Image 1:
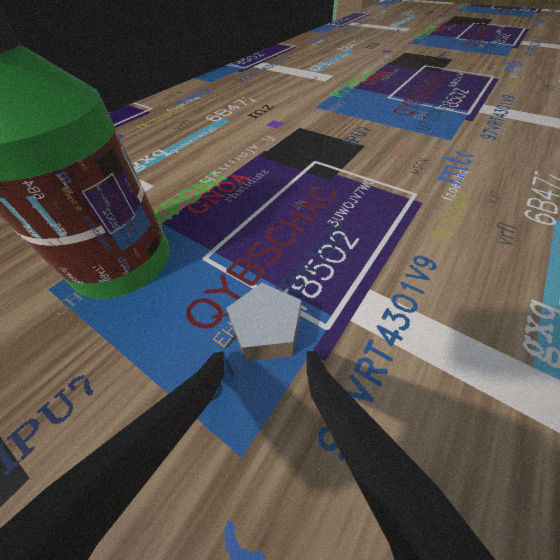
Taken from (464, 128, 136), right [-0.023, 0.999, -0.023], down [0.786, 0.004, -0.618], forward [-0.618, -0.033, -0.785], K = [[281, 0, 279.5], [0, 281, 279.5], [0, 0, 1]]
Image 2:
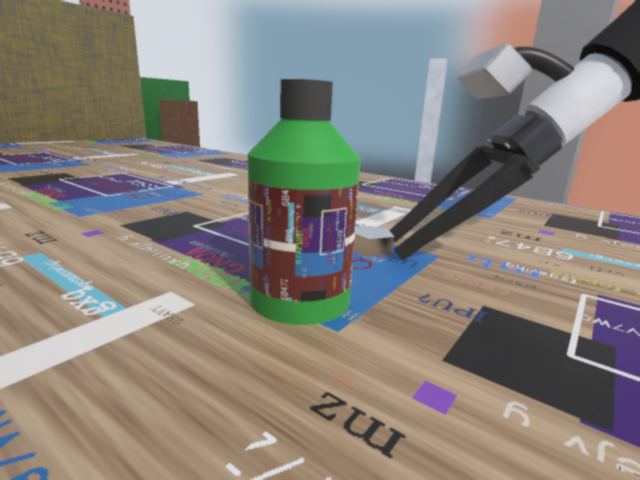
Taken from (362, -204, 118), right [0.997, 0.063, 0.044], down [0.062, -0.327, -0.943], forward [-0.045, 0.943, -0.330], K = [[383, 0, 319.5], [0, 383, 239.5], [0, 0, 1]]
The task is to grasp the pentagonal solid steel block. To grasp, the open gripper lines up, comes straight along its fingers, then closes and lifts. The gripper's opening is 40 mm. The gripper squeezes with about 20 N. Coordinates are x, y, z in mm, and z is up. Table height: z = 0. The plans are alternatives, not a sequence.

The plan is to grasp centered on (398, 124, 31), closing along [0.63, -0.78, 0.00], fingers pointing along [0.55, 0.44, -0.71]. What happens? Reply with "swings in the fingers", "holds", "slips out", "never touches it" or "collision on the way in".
collision on the way in

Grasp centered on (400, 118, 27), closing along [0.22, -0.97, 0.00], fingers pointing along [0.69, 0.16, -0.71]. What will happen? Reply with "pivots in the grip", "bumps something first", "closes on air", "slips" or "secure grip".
closes on air

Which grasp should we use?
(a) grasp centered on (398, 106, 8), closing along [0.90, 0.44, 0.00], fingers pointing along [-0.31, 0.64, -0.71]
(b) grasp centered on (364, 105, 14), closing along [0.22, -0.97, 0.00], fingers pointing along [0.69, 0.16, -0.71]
(a)

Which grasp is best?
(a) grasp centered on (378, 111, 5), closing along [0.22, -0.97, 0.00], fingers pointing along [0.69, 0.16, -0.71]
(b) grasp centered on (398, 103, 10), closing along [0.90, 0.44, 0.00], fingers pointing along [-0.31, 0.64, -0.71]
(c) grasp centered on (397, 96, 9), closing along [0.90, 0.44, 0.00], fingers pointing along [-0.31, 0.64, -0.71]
(b)

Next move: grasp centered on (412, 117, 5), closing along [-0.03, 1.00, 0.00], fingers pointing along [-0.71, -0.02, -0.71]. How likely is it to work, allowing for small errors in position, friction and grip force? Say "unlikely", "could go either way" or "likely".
could go either way
